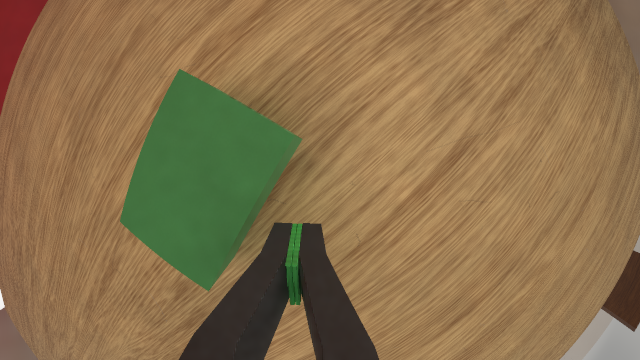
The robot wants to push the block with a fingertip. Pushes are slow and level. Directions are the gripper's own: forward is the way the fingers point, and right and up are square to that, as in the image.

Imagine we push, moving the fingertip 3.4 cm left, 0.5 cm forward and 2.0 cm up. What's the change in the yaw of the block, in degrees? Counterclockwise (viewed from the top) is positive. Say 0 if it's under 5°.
0

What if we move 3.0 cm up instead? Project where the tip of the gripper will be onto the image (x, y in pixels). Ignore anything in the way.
(295, 184)

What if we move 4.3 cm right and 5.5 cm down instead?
(372, 310)

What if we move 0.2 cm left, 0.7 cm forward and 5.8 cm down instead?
(300, 306)
